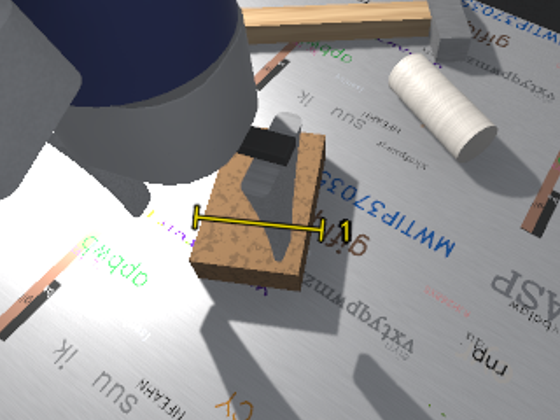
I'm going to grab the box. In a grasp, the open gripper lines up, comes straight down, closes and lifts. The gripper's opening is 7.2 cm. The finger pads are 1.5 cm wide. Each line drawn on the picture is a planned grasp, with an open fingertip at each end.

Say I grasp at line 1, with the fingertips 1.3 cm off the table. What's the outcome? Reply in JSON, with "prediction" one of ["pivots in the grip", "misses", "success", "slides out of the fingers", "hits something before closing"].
{"prediction": "success"}
